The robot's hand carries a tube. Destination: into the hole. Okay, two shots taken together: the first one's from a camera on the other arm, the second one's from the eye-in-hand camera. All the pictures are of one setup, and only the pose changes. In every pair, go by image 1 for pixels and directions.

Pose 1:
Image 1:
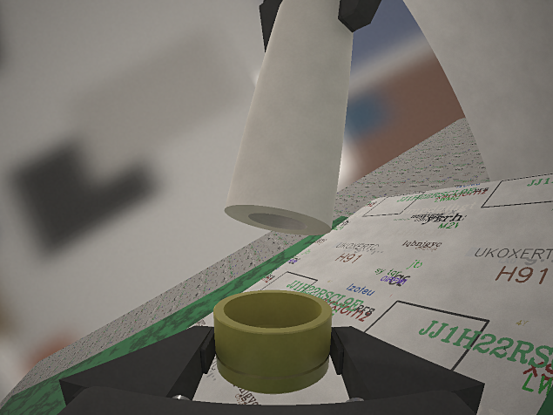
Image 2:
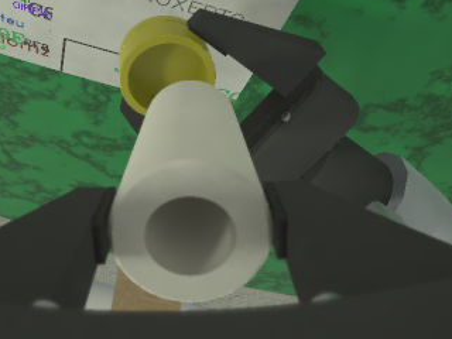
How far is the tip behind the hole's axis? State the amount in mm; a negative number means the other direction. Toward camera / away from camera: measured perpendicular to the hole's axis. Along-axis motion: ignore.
-6
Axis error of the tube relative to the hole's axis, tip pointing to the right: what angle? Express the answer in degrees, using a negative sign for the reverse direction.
-10.3
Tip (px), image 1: (277,222)
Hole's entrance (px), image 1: (272,307)

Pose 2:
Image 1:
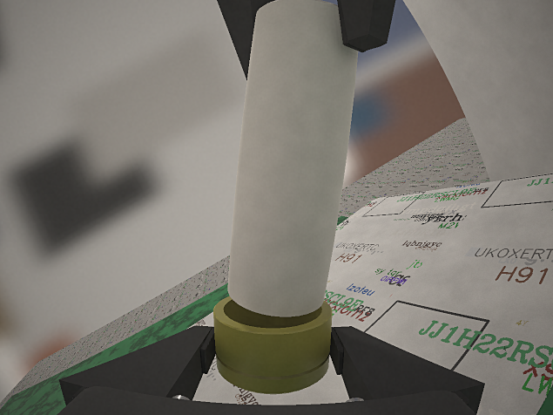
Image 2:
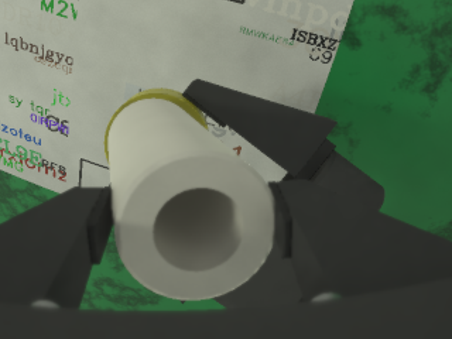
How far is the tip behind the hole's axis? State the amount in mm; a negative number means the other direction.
2
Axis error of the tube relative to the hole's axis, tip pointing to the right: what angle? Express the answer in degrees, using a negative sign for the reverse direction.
-6.0
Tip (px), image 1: (276,291)
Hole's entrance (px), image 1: (272,307)
